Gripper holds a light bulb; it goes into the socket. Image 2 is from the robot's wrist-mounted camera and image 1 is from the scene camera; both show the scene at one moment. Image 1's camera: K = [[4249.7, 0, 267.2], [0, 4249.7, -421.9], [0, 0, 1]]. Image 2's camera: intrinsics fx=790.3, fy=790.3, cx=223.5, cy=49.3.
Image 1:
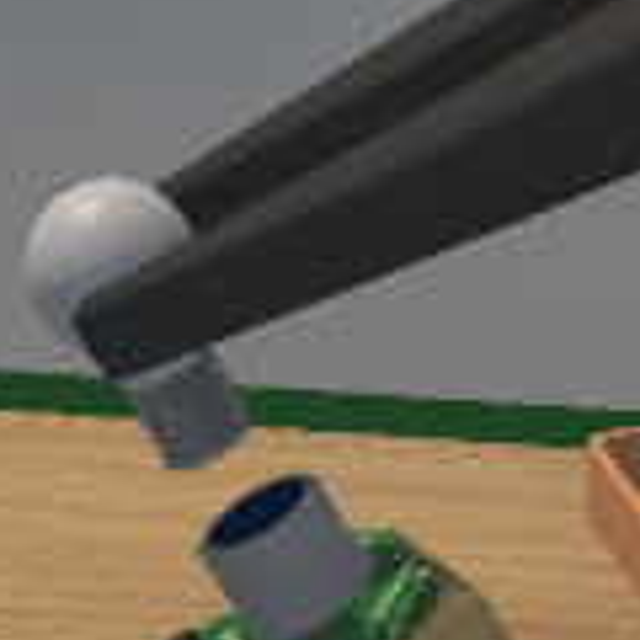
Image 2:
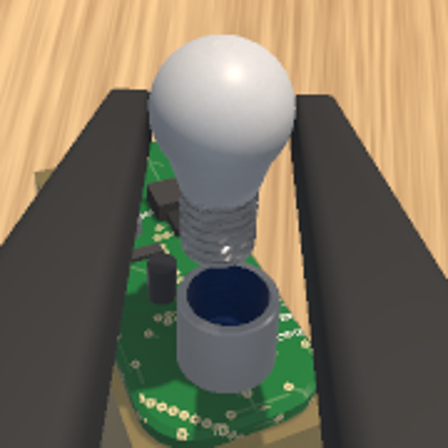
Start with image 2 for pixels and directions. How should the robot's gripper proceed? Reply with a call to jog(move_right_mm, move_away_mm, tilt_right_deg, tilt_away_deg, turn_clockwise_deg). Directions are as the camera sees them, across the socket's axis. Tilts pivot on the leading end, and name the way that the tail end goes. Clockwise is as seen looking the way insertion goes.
jog(1.9, 0.1, 0, 3, 0)
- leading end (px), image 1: (210, 445)
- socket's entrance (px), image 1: (256, 513)
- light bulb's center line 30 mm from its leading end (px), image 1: (91, 230)
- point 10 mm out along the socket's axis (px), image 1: (214, 444)
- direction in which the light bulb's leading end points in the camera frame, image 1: [0.46, 0.87, 0.16]
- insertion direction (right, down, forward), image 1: [0.50, 0.85, 0.15]
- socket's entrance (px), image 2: (228, 294)
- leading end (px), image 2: (217, 241)
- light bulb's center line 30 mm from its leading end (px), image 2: (222, 77)
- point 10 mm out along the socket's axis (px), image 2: (230, 246)
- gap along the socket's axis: 11 mm
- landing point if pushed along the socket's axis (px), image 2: (216, 294)
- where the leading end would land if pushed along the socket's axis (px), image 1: (255, 519)
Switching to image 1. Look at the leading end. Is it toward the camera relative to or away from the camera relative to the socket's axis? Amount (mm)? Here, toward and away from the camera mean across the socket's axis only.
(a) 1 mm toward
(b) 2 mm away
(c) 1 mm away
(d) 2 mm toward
d
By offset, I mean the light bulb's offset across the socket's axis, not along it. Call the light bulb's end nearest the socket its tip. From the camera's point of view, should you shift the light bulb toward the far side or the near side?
The far side
